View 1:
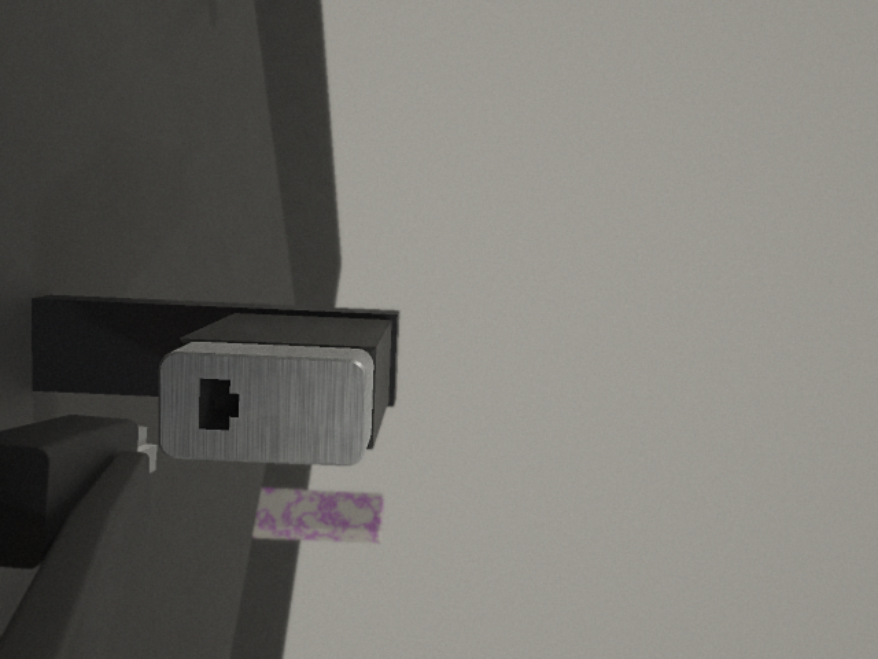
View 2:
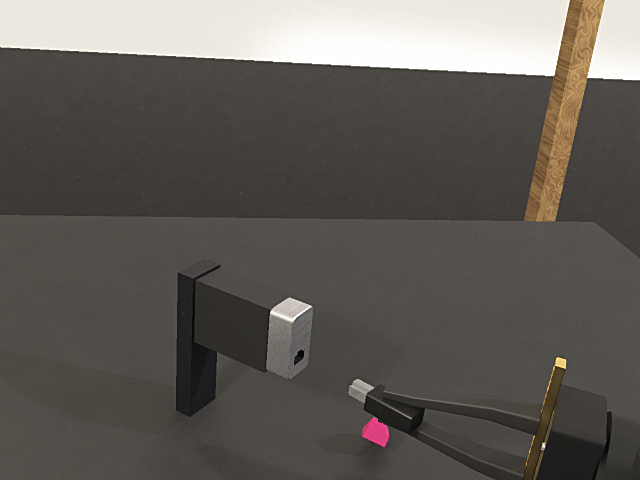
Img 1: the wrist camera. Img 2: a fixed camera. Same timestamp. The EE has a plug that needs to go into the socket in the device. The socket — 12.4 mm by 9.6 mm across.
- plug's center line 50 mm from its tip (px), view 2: (416, 421)
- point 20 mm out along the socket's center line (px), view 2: (323, 367)
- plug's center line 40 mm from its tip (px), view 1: (32, 492)
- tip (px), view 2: (353, 386)
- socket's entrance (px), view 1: (214, 404)
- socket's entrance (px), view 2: (299, 357)
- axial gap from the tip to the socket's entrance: 43.8 mm
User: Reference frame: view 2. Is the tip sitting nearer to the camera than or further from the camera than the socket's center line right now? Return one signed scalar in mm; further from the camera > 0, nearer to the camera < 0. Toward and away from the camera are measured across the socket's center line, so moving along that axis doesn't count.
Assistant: 4.5
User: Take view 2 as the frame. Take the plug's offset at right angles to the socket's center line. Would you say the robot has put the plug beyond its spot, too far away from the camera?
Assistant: Yes
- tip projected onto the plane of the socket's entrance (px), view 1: (190, 409)
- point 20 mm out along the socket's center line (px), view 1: (191, 422)
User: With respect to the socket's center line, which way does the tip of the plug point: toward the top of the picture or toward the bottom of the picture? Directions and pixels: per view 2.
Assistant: up
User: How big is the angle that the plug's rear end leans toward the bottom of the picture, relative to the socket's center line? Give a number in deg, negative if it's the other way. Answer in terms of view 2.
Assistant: 5
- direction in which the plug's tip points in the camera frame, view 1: [0.03, -0.01, 1.00]
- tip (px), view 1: (128, 455)
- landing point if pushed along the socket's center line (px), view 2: (299, 363)
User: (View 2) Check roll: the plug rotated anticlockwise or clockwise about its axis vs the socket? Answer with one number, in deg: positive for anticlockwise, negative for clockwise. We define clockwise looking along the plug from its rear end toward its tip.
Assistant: -2
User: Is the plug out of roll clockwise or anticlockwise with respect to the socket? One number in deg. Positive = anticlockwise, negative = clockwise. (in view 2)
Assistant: -2
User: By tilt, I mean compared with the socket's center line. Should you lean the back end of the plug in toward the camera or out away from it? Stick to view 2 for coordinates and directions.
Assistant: away
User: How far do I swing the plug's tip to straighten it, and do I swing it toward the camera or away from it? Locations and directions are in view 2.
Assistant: 4°, toward the camera
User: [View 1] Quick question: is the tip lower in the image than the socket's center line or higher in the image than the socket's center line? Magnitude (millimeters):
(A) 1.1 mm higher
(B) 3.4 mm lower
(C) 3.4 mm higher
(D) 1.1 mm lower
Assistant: D
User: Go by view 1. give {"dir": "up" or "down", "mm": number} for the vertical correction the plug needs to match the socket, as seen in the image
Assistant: {"dir": "up", "mm": 1.1}
